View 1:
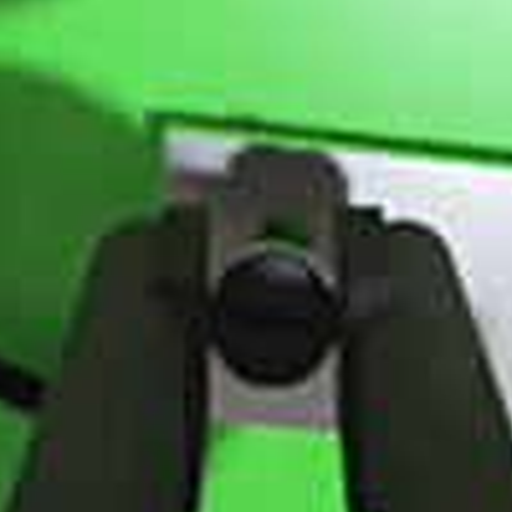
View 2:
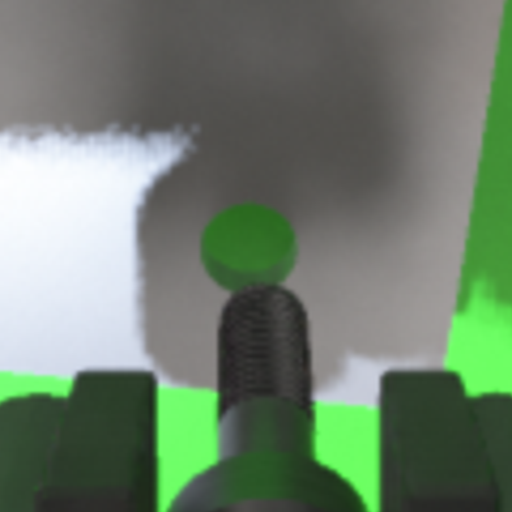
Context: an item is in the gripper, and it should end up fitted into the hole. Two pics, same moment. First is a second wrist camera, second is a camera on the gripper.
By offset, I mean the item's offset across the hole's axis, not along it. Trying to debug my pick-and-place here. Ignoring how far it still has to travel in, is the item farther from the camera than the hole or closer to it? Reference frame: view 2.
Farther

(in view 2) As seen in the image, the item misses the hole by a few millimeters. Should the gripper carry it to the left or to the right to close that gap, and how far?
To the left, 1 mm

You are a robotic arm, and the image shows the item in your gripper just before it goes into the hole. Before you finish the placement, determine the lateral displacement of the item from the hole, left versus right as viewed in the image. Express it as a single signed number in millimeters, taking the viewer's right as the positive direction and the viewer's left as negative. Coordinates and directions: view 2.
+1 mm

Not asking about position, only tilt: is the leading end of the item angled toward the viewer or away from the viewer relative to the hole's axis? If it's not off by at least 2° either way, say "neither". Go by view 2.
toward

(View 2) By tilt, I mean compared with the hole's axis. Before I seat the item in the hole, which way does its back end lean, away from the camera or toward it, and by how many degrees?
Away from the camera, by 6 degrees.
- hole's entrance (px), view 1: (283, 245)
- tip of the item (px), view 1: (274, 252)
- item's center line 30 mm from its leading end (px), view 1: (272, 304)
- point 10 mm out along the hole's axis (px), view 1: (284, 267)
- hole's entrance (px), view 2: (248, 249)
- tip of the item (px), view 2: (263, 320)
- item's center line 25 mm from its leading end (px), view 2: (266, 489)
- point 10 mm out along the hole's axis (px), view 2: (248, 291)
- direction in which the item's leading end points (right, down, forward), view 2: [-0.03, -0.43, 0.90]
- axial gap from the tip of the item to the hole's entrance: 11 mm
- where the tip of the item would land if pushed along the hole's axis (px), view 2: (263, 273)
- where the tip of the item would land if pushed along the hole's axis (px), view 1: (274, 229)
